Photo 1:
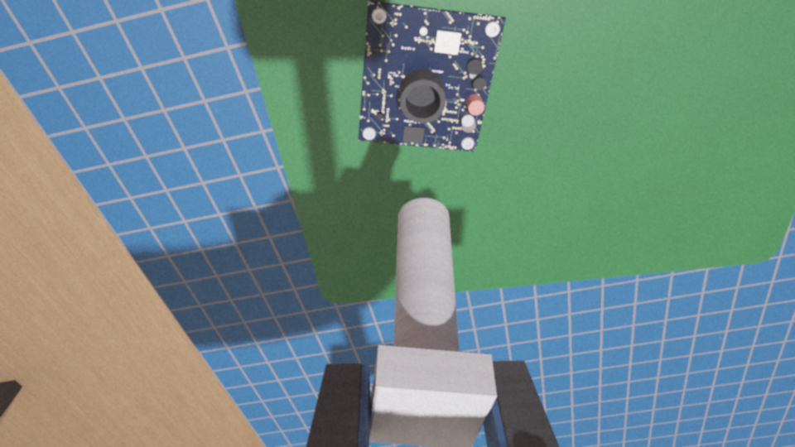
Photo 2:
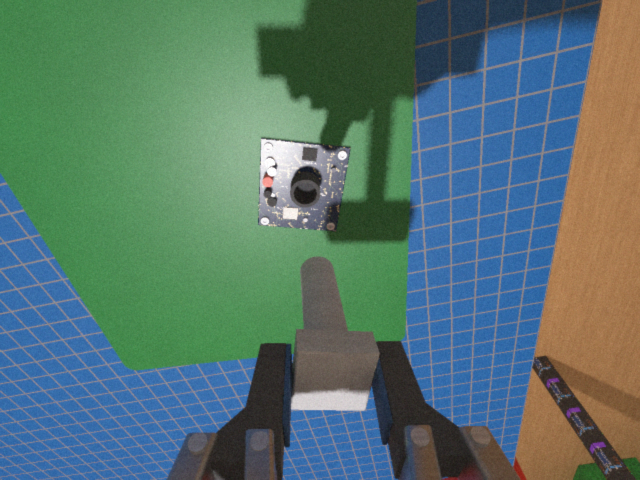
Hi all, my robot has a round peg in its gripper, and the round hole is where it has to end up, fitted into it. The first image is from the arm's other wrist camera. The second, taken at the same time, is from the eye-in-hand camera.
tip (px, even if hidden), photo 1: (423, 214)
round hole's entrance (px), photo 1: (423, 102)
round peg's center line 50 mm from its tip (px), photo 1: (426, 347)
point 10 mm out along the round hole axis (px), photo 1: (424, 110)
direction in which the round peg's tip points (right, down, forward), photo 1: [0.02, -0.67, 0.74]
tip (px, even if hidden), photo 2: (316, 269)
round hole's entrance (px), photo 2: (305, 193)
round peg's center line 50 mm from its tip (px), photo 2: (327, 340)
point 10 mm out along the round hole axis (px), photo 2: (305, 200)
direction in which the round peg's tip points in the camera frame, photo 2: [-0.07, -0.44, 0.89]
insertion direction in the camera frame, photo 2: [-0.03, -0.54, 0.84]
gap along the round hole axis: 8.98 cm
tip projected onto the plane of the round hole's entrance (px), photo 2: (311, 192)
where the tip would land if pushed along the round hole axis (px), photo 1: (413, 105)
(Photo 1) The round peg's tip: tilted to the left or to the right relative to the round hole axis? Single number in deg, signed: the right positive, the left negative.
3
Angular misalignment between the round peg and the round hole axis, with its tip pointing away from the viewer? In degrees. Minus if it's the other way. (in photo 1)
-6
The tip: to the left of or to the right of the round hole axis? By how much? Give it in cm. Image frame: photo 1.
left, 0.46 cm
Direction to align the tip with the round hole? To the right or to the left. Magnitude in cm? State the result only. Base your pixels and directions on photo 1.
right, 0.46 cm
